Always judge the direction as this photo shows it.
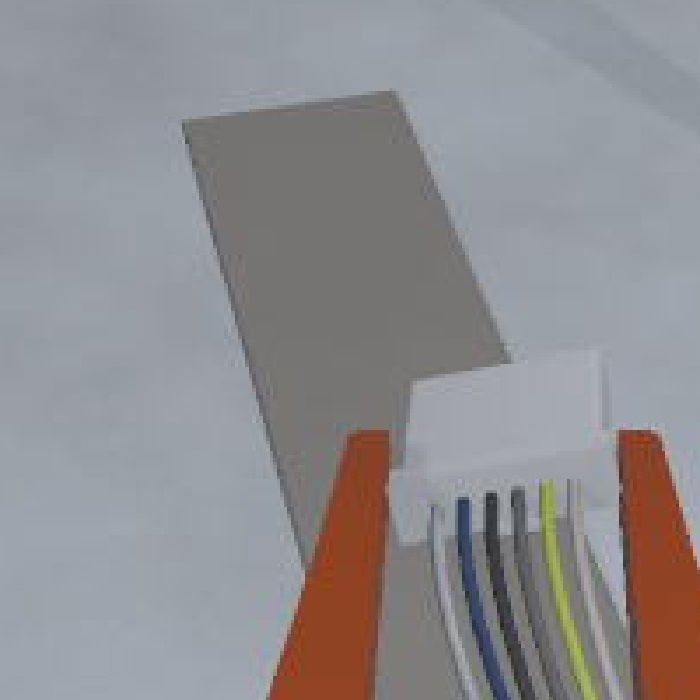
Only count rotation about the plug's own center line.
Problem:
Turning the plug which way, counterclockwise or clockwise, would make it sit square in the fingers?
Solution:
Clockwise

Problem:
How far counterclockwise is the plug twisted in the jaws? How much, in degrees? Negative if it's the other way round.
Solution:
+13
